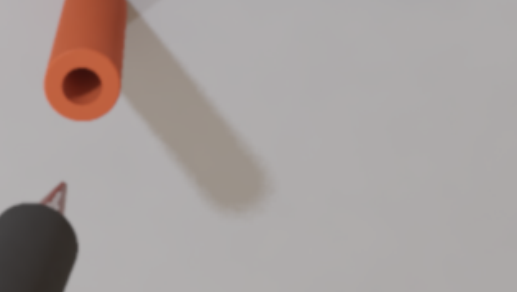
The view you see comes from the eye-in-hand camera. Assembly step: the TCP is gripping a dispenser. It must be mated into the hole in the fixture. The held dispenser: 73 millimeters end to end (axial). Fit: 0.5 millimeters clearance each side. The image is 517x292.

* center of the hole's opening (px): [81, 86]
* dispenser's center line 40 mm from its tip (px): [18, 275]
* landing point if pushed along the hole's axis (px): [83, 66]
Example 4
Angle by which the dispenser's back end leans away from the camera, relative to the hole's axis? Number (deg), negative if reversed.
-7
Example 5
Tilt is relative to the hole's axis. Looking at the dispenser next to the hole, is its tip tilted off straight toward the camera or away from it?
Its tip is tilted off away from the camera.
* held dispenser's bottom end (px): [62, 185]
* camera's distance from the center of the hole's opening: 24.2 cm
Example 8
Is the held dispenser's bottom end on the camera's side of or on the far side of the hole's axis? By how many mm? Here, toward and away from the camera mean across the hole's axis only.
camera's side, 5.0 mm
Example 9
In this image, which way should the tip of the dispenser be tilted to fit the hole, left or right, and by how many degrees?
Left, 6 degrees
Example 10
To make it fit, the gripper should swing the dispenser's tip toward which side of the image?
Left
